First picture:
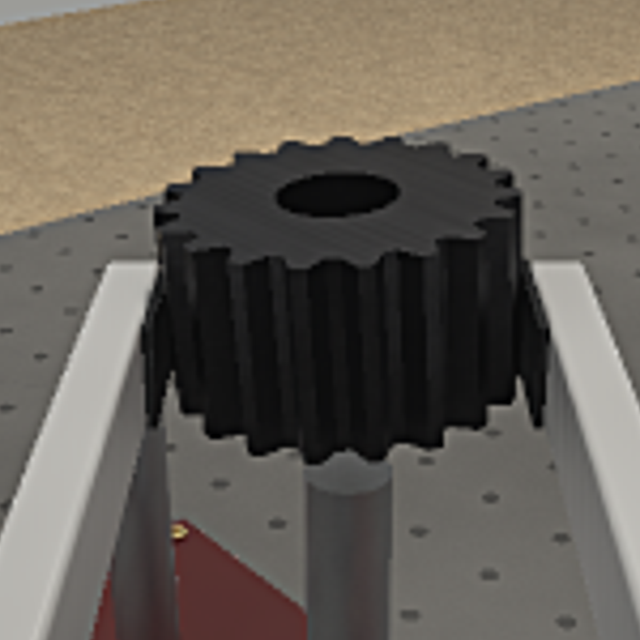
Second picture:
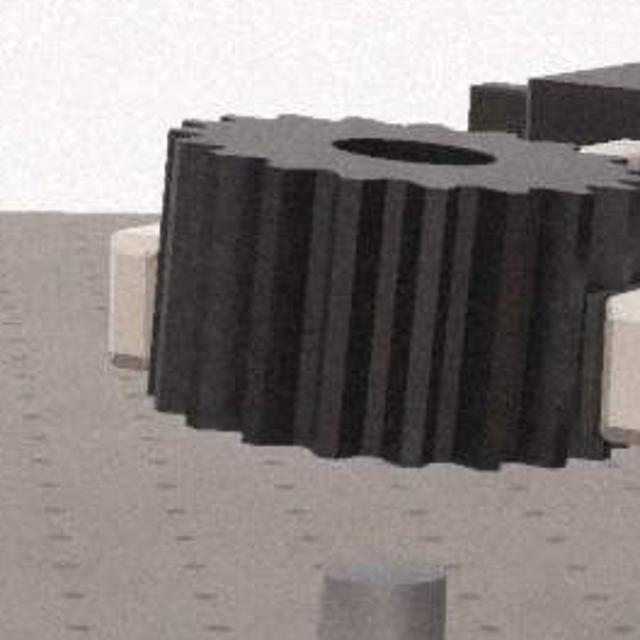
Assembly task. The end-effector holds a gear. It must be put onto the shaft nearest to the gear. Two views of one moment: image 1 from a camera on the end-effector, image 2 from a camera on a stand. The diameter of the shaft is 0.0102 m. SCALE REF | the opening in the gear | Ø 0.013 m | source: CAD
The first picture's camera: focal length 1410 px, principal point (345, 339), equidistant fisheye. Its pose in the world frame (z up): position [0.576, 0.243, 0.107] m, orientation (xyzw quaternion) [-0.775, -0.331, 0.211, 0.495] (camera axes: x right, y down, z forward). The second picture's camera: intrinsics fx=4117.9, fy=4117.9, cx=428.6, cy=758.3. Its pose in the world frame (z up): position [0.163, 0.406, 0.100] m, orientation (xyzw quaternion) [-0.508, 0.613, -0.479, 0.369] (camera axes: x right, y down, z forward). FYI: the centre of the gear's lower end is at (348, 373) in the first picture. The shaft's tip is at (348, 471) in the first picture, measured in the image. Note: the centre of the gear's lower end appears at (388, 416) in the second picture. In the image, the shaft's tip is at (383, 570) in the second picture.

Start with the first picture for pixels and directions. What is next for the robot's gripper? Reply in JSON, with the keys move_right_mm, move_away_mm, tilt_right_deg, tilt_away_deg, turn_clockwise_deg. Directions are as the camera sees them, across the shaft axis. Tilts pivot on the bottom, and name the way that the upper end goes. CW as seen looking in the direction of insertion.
{"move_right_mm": 0.0, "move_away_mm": 0.0, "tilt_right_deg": 3, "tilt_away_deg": 2, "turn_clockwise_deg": 0}

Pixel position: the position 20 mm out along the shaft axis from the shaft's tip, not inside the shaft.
(348, 309)

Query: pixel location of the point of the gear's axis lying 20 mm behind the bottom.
(337, 202)

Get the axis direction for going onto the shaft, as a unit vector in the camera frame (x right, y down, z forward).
[0.00, 0.91, 0.42]

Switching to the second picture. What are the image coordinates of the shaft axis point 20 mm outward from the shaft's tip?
(391, 321)

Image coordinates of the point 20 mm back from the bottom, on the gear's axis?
(413, 163)

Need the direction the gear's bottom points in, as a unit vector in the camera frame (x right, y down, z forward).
[-0.10, 0.96, 0.27]

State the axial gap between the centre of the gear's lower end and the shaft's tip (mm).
12 mm

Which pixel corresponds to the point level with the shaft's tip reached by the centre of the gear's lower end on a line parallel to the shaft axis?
(383, 570)

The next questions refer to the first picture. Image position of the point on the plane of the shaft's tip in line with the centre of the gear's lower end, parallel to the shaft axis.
(348, 471)
